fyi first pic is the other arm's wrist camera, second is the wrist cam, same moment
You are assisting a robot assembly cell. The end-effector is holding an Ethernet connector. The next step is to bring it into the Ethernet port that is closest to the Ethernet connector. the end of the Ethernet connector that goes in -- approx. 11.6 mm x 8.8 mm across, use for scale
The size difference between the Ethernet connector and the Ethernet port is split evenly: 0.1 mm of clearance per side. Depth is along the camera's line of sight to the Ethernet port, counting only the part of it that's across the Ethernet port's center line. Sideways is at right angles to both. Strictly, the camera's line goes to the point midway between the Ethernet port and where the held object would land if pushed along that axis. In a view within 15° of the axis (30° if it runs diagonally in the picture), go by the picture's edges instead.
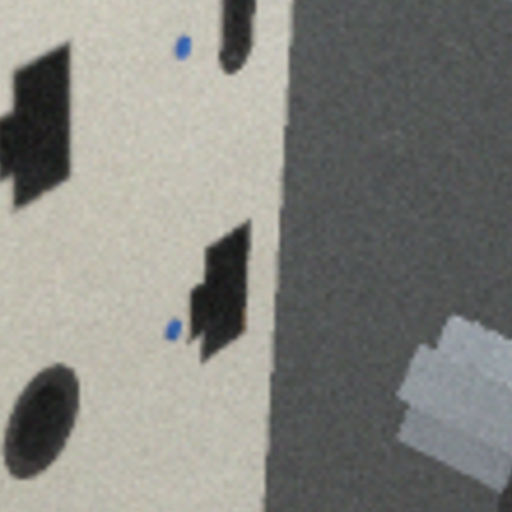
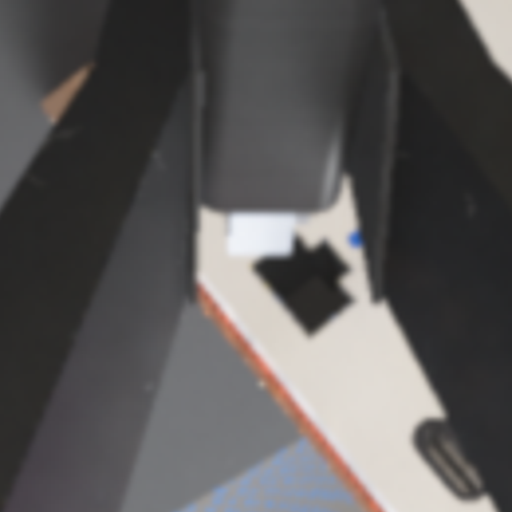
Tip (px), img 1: [444, 384]
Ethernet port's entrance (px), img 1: [225, 291]
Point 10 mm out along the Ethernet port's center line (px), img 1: [318, 327]
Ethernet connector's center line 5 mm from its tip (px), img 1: [486, 404]
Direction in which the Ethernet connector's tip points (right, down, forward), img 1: [-0.63, -0.30, 0.72]
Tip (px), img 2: [256, 205]
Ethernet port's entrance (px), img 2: [302, 283]
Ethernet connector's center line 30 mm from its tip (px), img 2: [274, 58]
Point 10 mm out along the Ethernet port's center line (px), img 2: [285, 253]
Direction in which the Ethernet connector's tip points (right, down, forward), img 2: [0.00, 0.52, 0.85]
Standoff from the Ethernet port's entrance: 23.0 mm
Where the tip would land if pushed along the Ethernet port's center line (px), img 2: [298, 278]
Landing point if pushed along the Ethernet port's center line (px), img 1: [225, 298]
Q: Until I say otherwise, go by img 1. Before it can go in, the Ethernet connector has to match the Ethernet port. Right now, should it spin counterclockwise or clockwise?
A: counterclockwise
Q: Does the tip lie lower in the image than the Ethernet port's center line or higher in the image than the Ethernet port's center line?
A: Lower
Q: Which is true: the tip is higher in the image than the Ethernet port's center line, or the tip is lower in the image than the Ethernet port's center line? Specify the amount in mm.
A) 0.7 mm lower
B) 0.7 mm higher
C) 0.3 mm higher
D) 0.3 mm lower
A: A
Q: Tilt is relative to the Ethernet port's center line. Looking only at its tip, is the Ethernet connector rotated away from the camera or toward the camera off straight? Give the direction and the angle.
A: Away from the camera, 16°
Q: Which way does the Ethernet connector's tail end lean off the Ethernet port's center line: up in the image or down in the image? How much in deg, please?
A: Down, 3°
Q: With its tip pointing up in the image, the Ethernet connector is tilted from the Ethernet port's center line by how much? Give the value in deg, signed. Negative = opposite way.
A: 3
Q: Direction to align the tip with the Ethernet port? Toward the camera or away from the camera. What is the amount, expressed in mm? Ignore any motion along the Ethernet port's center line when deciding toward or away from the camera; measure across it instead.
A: Toward, 0.4 mm
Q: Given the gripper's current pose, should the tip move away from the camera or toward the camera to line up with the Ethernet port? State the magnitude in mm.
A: Toward, 0.4 mm
